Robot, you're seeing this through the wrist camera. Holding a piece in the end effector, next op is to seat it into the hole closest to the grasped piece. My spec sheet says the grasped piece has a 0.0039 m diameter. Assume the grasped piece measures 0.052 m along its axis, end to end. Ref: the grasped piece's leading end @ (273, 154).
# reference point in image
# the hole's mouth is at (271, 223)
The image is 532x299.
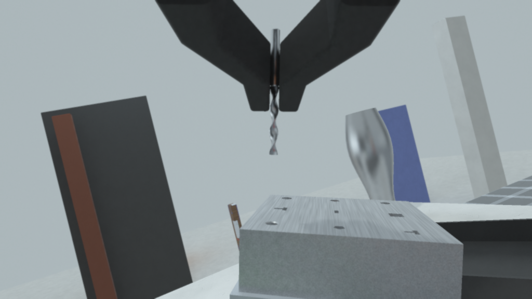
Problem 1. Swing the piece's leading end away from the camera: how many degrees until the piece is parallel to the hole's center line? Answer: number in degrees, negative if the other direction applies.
0.0
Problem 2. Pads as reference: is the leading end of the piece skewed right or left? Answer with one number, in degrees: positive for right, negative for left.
0.0
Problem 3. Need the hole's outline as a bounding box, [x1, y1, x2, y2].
[266, 221, 277, 224]
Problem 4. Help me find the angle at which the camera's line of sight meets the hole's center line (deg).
74.8
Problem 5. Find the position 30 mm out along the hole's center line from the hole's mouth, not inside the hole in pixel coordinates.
(273, 153)
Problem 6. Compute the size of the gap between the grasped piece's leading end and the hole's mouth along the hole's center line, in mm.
29.3
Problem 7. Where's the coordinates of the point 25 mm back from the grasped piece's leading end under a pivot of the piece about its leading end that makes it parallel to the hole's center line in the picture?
(274, 95)
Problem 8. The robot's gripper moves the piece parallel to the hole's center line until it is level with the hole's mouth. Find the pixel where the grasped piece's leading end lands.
(272, 223)
